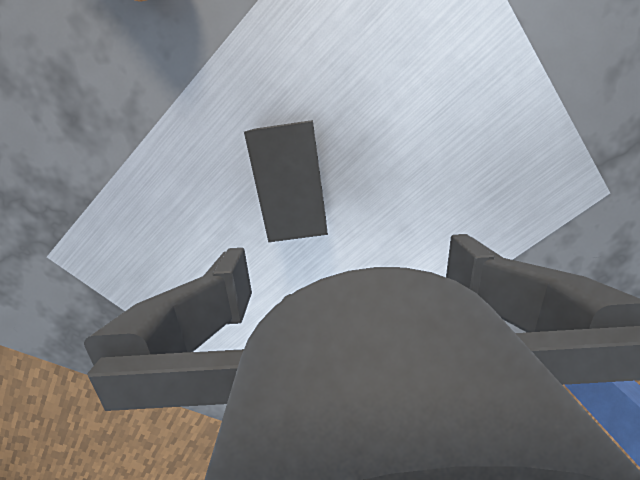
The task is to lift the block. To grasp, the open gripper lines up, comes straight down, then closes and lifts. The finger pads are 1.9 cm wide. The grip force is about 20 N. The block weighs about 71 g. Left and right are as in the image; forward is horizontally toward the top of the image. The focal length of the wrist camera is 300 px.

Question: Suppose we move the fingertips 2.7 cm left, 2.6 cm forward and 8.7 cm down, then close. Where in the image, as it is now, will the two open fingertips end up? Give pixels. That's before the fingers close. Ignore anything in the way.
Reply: (229, 169) and (356, 161)

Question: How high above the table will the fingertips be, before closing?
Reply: 0.8 cm

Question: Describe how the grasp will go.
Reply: It's held firmly, and lifts cleanly.

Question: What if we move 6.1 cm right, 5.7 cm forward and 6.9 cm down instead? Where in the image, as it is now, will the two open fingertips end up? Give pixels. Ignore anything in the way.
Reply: (375, 117) and (524, 108)

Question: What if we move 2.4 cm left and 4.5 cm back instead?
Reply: (205, 356) and (379, 346)

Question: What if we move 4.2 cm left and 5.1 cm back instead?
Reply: (170, 366) and (341, 356)
